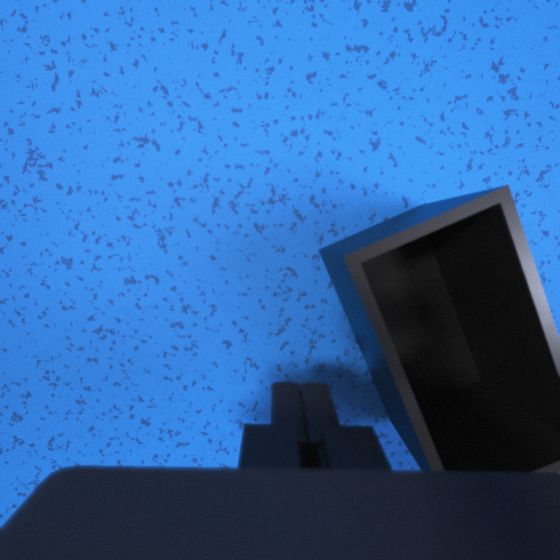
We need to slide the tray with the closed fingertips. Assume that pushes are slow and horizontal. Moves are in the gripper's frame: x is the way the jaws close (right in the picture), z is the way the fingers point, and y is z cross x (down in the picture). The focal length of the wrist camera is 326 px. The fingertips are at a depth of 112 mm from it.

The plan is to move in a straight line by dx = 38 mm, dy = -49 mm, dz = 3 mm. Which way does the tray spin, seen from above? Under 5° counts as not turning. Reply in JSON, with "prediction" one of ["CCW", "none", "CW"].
{"prediction": "CW"}
